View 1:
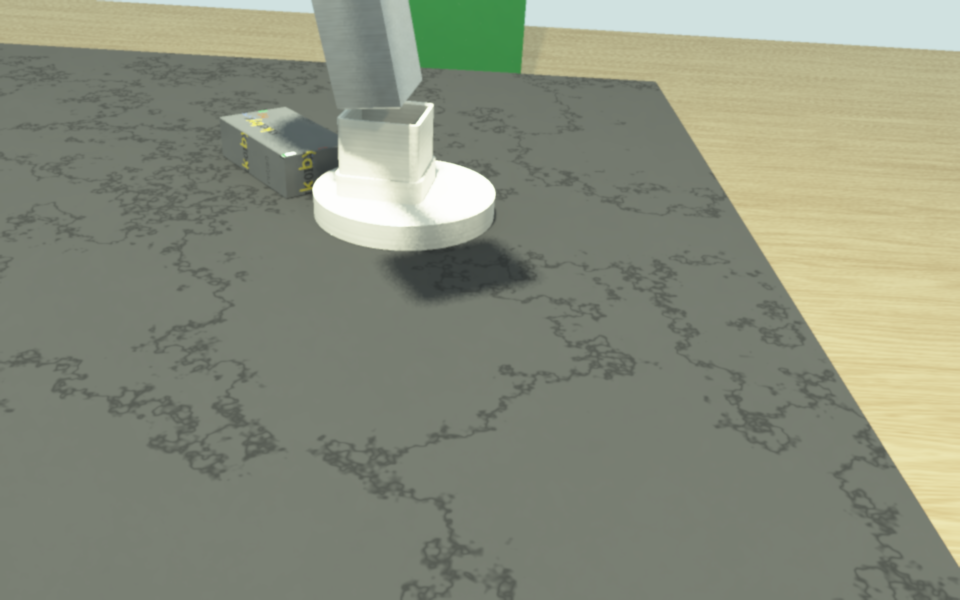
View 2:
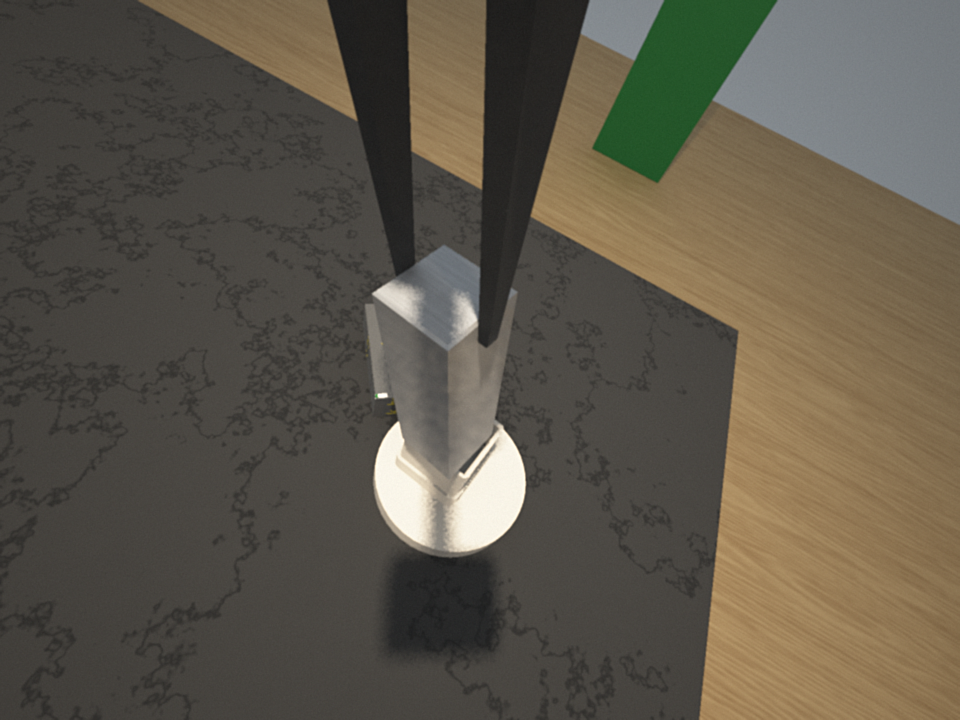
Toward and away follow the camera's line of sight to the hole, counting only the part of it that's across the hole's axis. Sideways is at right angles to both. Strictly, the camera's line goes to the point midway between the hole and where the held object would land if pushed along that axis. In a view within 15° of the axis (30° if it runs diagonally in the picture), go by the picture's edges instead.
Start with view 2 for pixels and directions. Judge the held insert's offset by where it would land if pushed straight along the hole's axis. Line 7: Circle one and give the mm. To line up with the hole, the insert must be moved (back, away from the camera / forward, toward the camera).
Back, away from the camera, 14.2 mm
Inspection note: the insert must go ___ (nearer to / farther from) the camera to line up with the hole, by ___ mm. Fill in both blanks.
Farther from, 14.2 mm
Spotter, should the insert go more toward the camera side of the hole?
No
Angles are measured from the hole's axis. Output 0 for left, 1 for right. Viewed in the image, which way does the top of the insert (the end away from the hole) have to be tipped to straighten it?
1
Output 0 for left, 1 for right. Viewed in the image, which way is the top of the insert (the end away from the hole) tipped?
0
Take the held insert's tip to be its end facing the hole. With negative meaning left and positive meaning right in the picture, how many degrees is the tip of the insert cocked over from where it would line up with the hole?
11°
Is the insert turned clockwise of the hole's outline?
Yes.
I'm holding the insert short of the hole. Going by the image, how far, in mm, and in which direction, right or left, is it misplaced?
3.1 mm, left
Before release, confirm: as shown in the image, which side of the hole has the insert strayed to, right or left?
Left
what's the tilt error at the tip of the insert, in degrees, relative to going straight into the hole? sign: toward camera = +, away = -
-6°
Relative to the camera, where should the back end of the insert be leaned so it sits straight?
Away from the camera
